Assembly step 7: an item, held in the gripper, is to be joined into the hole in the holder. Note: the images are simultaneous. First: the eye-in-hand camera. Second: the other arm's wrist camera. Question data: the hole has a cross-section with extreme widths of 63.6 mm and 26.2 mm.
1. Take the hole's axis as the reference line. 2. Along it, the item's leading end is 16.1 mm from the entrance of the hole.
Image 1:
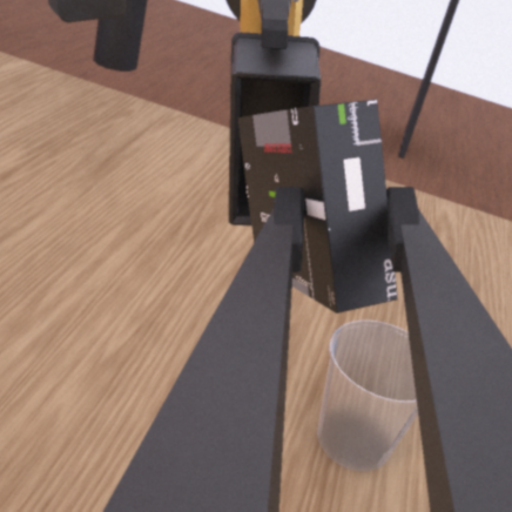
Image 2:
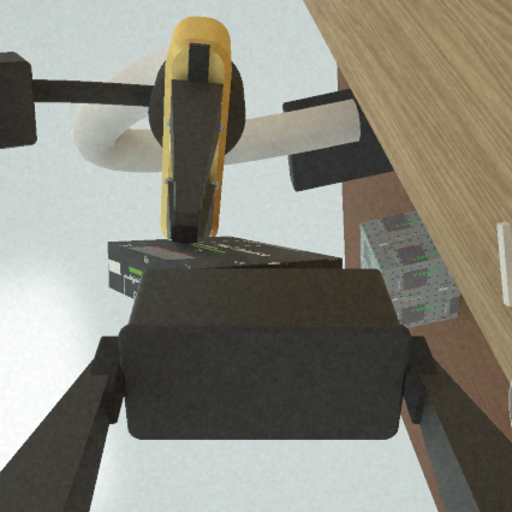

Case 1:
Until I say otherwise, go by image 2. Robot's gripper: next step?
Swing the item's rear end 31° right and 16° toward the camera, pivoting on its leading end. Twist it 6° clockwise, as seen from its rear end. Move the item 4.5 mm left. Then guide it straight in.

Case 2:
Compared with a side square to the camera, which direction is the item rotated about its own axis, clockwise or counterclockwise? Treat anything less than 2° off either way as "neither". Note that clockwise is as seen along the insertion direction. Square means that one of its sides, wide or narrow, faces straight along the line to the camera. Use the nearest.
clockwise

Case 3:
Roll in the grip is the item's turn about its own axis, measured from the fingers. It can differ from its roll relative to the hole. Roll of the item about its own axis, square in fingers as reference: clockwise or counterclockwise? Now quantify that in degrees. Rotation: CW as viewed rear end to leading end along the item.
counterclockwise, 7°

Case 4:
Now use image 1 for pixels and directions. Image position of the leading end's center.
(270, 188)

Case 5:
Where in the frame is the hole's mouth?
(271, 156)

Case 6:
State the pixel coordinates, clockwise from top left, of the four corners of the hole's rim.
(240, 81), (311, 85), (298, 221), (237, 219)

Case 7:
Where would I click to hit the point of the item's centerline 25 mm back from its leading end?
(291, 192)

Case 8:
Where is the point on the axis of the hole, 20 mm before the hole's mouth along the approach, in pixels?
(271, 184)

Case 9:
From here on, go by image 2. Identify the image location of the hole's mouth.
(261, 316)

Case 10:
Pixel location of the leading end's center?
(273, 291)

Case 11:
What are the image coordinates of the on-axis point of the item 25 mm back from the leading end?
(236, 280)

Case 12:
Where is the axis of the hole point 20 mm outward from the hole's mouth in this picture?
(259, 286)

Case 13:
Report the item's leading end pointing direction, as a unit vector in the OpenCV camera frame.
[0.50, 0.20, -0.84]

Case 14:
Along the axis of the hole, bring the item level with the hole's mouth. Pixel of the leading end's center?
(275, 316)

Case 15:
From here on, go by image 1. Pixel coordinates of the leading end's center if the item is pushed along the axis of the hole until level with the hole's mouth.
(270, 166)
